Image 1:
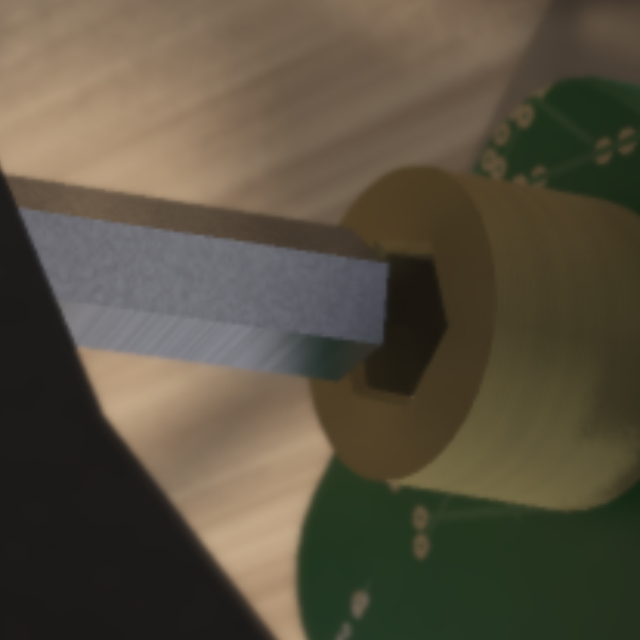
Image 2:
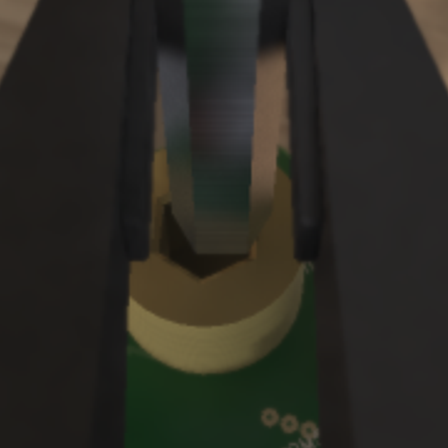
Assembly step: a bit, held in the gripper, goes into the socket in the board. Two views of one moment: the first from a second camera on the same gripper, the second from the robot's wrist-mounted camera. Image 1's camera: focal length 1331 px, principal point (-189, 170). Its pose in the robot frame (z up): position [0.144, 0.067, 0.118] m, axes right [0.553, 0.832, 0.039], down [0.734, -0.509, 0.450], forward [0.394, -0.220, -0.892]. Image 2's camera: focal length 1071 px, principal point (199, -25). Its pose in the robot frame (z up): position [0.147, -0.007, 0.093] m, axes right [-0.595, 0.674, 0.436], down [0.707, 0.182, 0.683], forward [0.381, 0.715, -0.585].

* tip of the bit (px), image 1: (352, 305)
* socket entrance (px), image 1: (390, 320)
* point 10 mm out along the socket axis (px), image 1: (243, 294)
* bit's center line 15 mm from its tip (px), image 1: (126, 272)
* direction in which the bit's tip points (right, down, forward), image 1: [0.97, 0.15, 0.18]
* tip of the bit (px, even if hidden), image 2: (221, 215)
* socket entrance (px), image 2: (205, 227)
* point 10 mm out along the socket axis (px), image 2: (202, 177)
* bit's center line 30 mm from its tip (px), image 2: (221, 45)
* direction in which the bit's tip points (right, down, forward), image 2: [0.02, 0.60, 0.80]
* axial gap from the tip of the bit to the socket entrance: 3.7 mm
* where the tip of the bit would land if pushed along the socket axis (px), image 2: (222, 232)
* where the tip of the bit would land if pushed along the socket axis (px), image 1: (407, 315)
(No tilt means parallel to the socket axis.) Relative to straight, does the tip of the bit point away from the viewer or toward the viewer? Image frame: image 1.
away
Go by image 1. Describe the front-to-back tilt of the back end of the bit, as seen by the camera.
Leaning toward the camera
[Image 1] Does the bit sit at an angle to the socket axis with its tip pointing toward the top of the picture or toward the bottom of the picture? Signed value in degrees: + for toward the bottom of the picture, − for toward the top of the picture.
-1.9
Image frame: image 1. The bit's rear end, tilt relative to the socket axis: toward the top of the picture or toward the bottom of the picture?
down
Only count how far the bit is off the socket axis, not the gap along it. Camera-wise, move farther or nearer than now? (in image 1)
Farther
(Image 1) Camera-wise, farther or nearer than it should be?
Nearer
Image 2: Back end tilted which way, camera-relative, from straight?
Toward the camera.
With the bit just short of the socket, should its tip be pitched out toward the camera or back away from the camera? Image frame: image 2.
Out toward the camera
